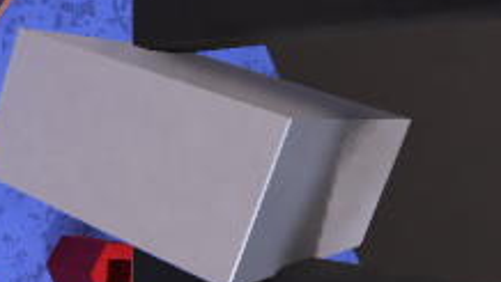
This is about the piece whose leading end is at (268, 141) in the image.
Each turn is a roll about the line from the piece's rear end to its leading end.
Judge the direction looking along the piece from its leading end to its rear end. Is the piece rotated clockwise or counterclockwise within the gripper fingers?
counterclockwise
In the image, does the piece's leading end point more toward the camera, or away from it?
away
